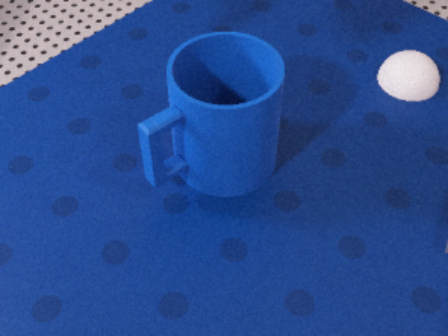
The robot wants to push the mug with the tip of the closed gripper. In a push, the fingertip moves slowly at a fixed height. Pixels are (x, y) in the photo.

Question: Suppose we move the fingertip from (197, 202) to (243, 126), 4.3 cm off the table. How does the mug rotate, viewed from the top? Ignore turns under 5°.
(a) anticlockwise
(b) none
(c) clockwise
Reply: a
